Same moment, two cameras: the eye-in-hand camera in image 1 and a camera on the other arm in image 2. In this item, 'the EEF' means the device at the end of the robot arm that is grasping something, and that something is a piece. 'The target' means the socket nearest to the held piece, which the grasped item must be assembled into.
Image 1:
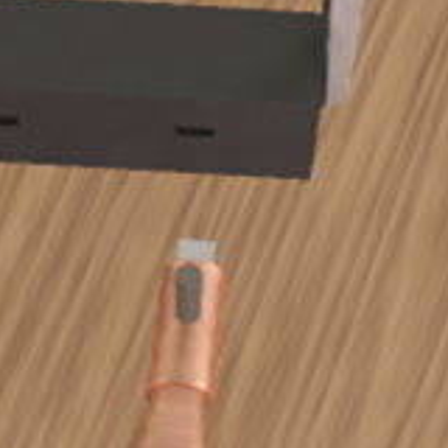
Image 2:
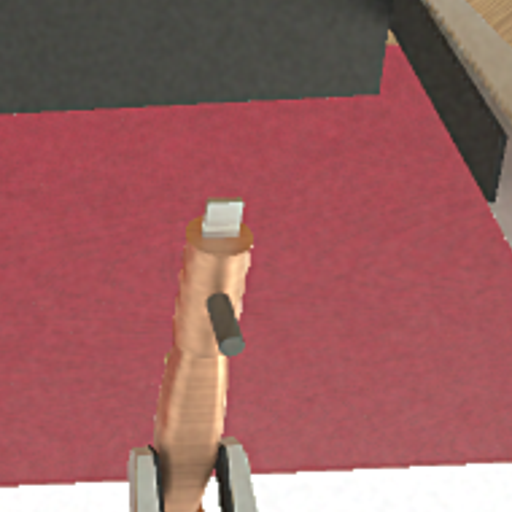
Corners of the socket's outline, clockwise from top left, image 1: (175, 126), (214, 128), (213, 137), (175, 135)
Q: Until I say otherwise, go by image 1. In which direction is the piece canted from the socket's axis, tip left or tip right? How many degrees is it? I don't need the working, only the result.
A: Right, 3 deg
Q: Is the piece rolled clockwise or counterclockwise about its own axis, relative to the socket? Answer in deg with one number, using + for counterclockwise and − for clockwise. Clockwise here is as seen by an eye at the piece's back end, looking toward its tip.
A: 0
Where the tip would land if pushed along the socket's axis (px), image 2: (236, 72)
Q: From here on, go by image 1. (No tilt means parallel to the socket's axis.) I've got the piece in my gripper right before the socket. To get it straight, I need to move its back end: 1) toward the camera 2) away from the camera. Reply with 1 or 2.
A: 1
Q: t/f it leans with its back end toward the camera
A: false
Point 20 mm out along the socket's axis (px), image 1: (186, 260)
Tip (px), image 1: (197, 243)
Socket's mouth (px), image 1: (194, 132)
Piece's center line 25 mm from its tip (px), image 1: (175, 428)
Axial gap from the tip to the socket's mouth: 17.1 mm
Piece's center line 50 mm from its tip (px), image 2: (176, 497)
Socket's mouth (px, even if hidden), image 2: (226, 74)
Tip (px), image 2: (225, 200)
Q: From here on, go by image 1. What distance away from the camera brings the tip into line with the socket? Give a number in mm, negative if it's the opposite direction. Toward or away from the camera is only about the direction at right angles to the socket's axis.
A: -0.3
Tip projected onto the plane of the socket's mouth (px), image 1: (203, 134)
